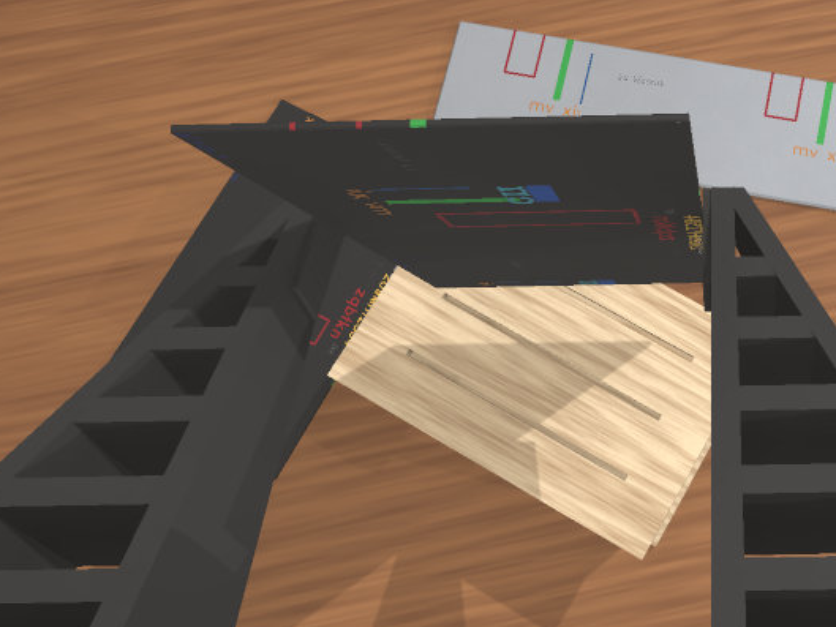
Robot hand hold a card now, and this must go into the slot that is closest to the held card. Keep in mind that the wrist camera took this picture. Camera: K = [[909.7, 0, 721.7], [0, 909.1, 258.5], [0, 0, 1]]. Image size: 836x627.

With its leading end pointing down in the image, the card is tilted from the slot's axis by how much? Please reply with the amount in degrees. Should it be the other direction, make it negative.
-1
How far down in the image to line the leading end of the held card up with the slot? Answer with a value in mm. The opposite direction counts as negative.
-1
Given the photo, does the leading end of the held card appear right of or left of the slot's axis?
Right
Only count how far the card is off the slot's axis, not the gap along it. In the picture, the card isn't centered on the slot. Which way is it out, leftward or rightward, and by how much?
Rightward, 1 mm
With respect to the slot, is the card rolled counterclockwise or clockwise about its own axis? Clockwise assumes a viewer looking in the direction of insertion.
Counterclockwise
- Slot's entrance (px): (583, 299)
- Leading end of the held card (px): (574, 283)
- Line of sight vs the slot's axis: 14°
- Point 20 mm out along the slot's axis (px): (567, 280)
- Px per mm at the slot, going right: 4.6
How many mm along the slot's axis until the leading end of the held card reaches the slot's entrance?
Unclear when looking along the axis: about 5 to 26 mm. A look from the side would help.
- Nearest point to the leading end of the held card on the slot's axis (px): (567, 280)
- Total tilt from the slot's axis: 1°
